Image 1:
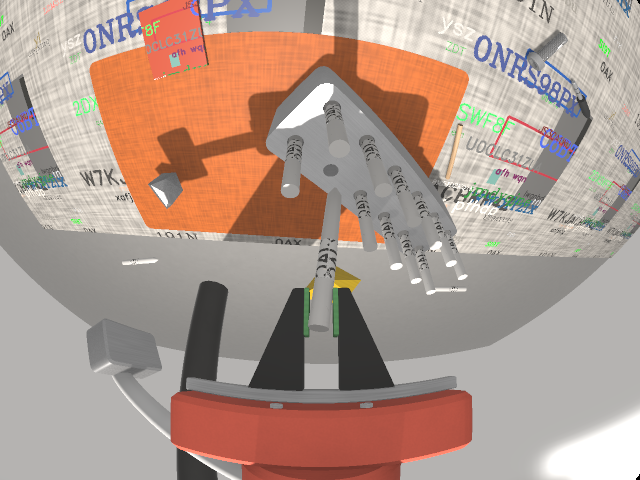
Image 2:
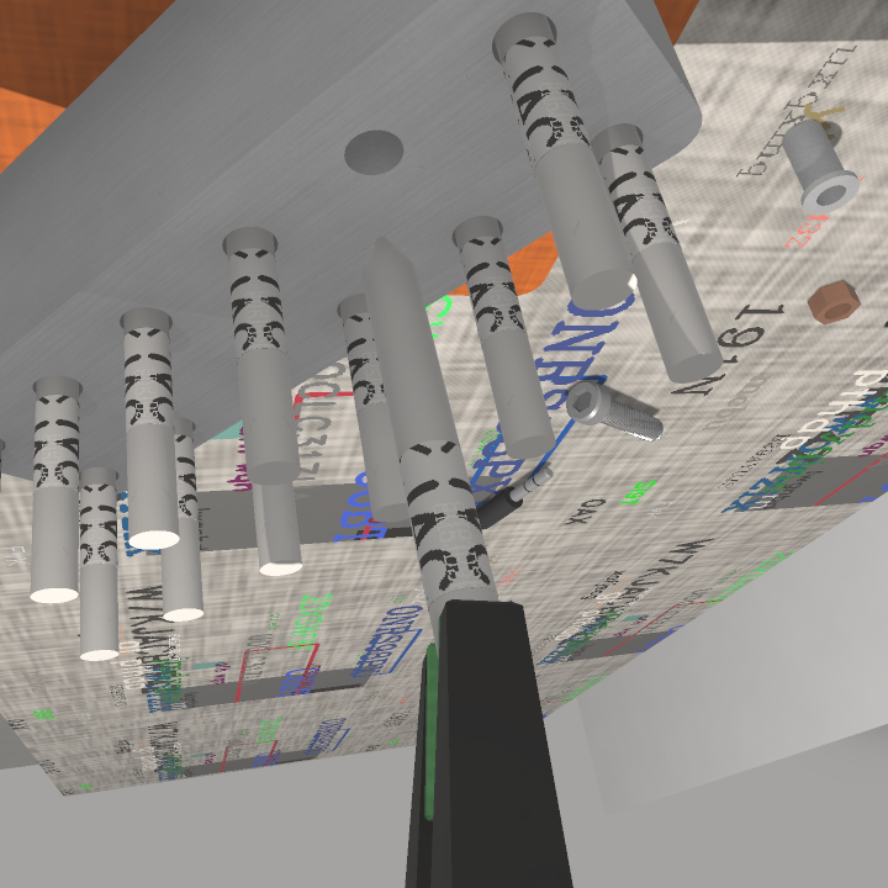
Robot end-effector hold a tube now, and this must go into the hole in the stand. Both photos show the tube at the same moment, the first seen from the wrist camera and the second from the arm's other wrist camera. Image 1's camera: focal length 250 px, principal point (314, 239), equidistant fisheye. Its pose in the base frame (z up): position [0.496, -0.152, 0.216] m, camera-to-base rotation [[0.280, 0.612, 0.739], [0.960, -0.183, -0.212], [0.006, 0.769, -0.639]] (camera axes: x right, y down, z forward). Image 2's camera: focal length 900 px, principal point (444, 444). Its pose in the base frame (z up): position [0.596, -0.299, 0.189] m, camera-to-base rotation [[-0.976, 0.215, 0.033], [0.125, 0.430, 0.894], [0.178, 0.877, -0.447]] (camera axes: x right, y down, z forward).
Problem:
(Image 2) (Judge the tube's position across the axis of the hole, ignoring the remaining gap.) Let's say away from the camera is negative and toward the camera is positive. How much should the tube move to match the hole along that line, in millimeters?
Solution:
+1.7 mm

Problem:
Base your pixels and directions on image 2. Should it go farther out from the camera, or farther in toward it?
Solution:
Farther in toward the camera, 1.7 mm.

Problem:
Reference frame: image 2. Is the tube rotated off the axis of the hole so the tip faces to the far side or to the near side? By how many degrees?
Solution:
Far side, 7.6°

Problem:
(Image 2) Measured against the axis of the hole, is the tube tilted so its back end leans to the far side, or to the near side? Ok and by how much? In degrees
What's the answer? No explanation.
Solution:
Near side, 7.6°

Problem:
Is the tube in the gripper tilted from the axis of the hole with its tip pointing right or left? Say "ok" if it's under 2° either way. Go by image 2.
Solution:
ok

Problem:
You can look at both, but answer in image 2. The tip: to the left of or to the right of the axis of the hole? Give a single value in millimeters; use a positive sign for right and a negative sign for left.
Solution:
-1.8

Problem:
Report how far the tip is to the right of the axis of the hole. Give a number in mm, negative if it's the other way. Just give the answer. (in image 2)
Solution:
-1.8
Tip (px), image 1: (335, 188)
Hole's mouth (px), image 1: (330, 170)
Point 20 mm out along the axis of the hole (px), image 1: (332, 186)
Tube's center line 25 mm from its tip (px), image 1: (332, 213)
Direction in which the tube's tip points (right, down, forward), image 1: [0.13, -0.77, 0.63]
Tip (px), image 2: (381, 241)
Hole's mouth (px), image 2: (374, 153)
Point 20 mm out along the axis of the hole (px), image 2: (389, 233)
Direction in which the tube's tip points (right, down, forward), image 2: [-0.19, -0.81, 0.56]
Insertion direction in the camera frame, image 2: [-0.18, -0.88, 0.45]
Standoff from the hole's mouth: 20.2 mm
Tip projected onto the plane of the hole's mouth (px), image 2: (366, 161)
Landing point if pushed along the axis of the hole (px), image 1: (333, 172)
